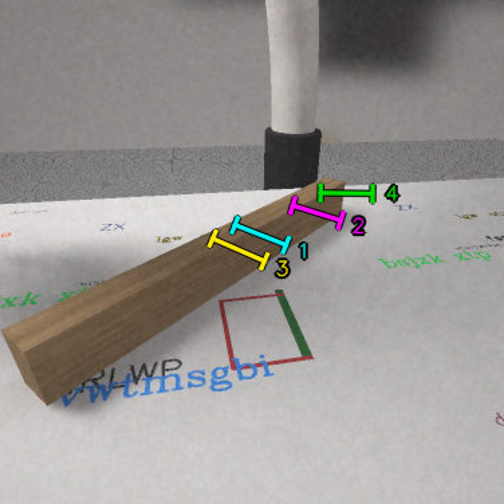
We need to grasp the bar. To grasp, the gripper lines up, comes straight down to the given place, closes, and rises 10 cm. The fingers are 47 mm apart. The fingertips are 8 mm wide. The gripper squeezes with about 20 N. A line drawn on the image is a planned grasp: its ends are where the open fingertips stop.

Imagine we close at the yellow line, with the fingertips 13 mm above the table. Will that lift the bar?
Yes
